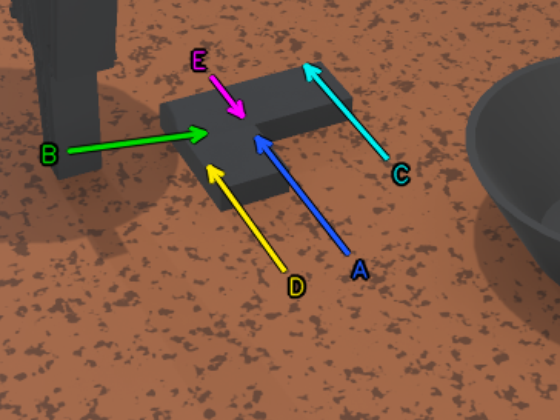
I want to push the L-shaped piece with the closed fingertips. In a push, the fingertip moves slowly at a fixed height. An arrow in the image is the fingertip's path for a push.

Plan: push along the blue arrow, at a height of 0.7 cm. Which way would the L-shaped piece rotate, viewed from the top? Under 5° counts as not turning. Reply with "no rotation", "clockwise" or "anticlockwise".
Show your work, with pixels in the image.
The push goes from [347, 253] to [257, 138].
In the image, it goes mostly up.
The center of mass is at [250, 128].
The push's line passes through the center of mass.
Pushing up, through the center of mass, slides it with almost no turn.
Answer: no rotation
